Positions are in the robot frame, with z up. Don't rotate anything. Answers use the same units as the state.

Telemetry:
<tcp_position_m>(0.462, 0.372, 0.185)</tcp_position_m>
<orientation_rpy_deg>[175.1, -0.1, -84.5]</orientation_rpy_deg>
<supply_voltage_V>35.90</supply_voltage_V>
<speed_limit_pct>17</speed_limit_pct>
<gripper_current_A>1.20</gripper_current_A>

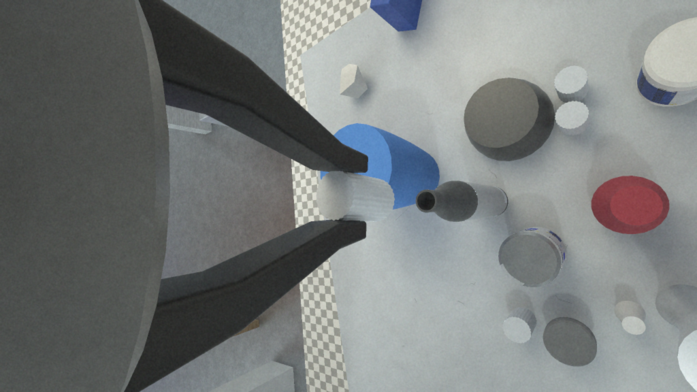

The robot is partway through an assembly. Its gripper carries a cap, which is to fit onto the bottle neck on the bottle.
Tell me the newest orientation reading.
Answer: [175.1, -0.1, -84.5]
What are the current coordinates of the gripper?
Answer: (0.462, 0.372, 0.185)
